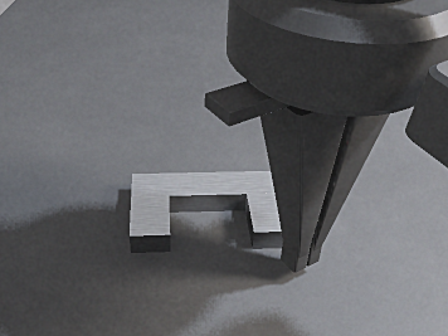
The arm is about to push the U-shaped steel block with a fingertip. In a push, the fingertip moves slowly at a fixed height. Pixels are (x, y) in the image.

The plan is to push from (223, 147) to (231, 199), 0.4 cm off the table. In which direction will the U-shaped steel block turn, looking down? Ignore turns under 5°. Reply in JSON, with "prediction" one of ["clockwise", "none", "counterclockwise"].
{"prediction": "clockwise"}

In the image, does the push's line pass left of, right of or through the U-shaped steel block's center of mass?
Right of it

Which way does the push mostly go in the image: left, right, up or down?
down
